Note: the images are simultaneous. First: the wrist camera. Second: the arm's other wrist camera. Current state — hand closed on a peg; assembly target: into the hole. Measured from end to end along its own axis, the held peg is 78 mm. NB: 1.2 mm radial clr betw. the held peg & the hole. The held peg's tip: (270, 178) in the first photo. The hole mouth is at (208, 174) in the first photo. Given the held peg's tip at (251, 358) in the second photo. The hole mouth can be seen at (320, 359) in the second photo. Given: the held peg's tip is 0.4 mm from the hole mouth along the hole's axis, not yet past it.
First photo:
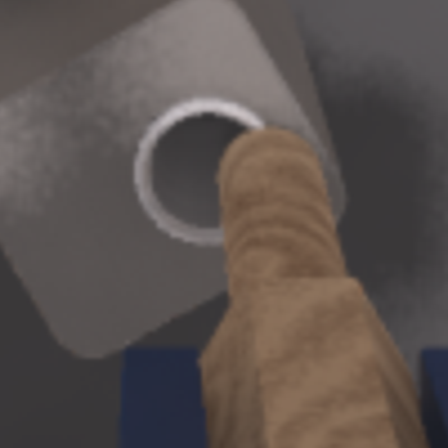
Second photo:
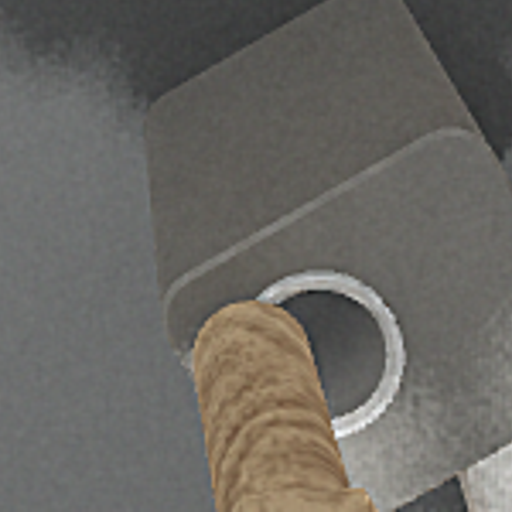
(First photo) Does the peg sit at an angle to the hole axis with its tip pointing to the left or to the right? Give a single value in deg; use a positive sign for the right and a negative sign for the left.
1
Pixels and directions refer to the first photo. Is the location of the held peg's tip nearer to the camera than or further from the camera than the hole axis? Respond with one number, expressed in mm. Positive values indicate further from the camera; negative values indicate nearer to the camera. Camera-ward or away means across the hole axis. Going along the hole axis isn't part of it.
2.0
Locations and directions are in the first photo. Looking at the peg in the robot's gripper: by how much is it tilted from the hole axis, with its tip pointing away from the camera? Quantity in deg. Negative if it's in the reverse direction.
1
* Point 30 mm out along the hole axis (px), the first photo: (223, 295)
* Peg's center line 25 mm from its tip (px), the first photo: (286, 275)
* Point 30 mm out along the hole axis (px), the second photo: (358, 502)
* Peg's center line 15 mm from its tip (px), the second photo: (266, 425)
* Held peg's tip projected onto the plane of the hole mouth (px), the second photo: (251, 356)
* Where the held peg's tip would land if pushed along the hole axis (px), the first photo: (269, 177)
